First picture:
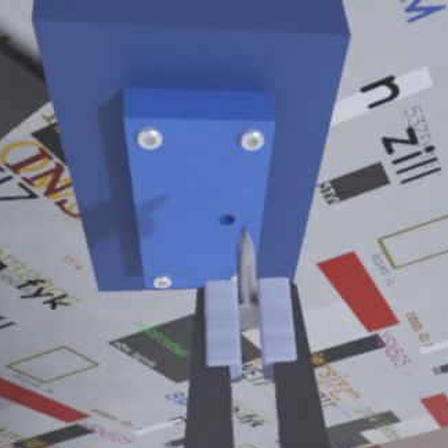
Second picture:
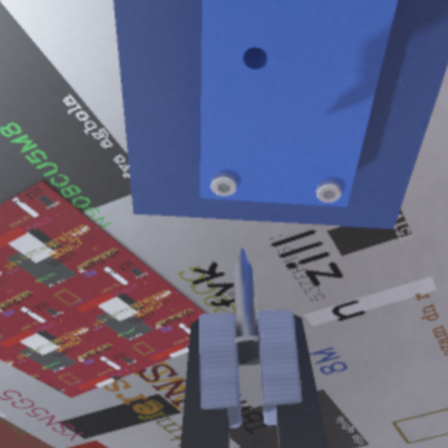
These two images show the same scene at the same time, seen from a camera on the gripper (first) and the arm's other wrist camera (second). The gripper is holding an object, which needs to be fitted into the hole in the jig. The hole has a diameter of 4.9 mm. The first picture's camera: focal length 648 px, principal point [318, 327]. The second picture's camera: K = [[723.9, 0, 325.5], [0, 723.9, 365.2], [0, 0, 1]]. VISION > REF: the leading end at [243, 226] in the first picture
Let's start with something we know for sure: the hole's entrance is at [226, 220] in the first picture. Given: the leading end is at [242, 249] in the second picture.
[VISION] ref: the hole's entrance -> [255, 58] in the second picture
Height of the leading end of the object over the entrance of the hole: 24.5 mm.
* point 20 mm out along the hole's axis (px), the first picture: [231, 276]
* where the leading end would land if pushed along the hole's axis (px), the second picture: [241, 169]

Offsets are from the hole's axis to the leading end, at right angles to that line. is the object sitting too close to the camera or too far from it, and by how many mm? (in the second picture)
too far from the camera, 28.6 mm

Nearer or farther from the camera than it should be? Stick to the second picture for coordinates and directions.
farther
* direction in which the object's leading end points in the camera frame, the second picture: [-0.11, -0.86, 0.50]
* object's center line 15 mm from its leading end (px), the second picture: [245, 306]
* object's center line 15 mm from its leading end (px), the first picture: [246, 277]
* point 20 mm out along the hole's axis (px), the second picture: [257, 125]
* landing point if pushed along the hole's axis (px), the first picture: [235, 149]

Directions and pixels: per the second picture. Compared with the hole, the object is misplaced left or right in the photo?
Left

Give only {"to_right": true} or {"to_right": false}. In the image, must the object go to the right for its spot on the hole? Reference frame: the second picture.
{"to_right": true}
